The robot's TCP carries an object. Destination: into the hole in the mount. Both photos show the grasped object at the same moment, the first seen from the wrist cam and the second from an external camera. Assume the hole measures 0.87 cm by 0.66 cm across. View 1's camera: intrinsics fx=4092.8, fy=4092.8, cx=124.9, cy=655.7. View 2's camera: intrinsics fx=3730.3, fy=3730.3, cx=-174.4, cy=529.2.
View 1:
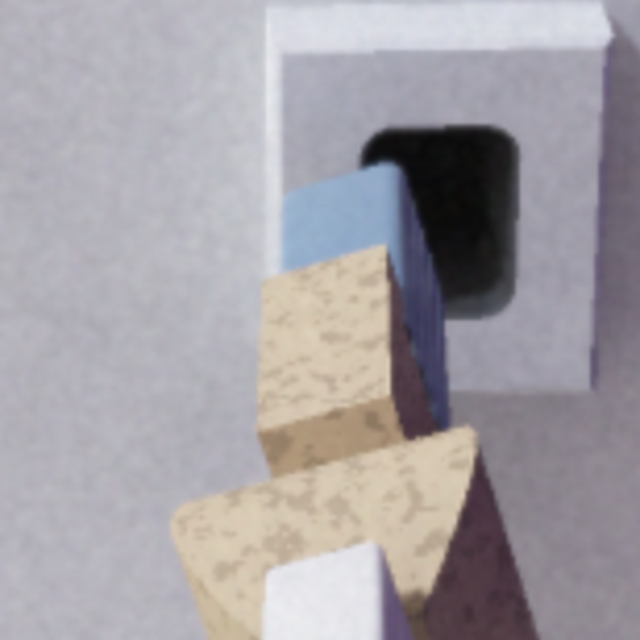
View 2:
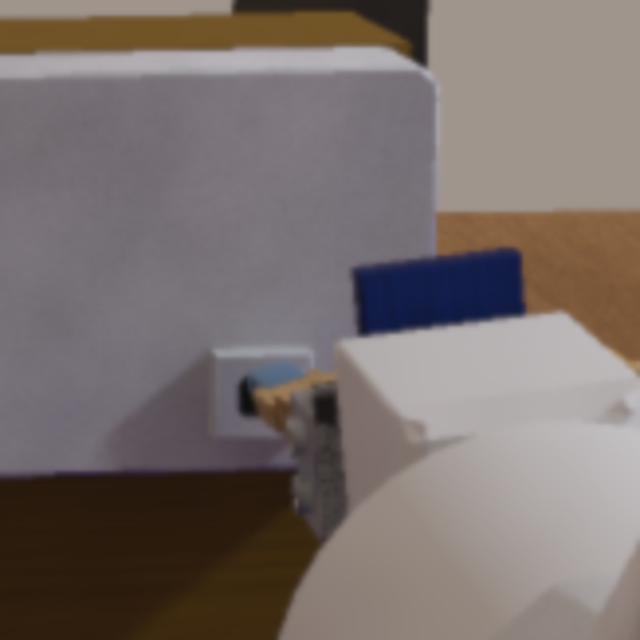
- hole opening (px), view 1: (438, 223)
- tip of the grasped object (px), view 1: (363, 251)
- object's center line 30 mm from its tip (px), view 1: (367, 549)
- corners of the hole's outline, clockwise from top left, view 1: (366, 133), (515, 130), (508, 312), (363, 315)
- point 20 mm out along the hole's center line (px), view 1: (479, 404)
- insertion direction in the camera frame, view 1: [-0.02, -0.46, 0.89]
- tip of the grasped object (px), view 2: (270, 380)
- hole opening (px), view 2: (264, 396)
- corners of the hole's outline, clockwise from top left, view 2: (239, 378), (290, 377), (289, 414), (239, 416)
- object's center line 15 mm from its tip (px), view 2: (289, 394)
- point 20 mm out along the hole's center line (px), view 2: (288, 423)
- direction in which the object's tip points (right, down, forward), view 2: [-0.09, -0.19, 0.98]
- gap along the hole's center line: 4 mm
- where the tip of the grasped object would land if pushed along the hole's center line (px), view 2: (266, 376)
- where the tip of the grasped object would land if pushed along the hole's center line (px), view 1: (357, 221)
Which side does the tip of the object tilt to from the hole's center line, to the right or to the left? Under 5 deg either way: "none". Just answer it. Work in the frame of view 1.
none
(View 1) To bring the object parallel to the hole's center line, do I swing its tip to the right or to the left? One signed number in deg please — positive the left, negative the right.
3.5
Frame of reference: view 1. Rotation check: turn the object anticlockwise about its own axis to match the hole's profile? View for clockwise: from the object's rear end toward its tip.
no
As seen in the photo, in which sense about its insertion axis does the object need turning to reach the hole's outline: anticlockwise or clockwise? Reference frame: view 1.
clockwise
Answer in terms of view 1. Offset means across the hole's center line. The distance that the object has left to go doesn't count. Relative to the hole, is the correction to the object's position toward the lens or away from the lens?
Away from the lens
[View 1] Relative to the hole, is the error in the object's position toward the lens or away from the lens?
Toward the lens
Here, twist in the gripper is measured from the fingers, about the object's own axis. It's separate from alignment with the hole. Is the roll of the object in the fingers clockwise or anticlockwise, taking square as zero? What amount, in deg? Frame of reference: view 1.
anticlockwise, 10.9 deg
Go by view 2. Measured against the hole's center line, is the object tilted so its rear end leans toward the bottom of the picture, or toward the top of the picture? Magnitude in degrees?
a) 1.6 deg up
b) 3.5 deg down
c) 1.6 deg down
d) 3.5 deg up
d
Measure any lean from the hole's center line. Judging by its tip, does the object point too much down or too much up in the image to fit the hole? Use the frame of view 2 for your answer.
down
